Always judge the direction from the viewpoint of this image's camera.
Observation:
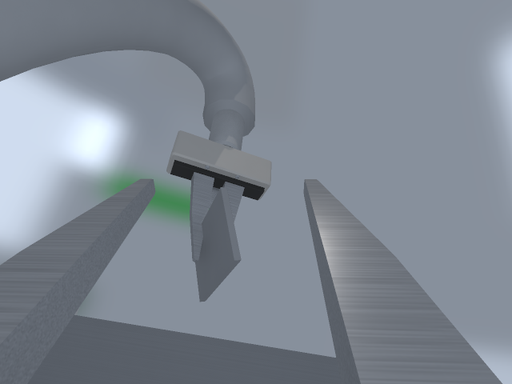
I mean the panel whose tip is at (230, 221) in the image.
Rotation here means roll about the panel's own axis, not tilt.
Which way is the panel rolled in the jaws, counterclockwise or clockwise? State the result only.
counterclockwise

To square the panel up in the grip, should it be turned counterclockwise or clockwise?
clockwise
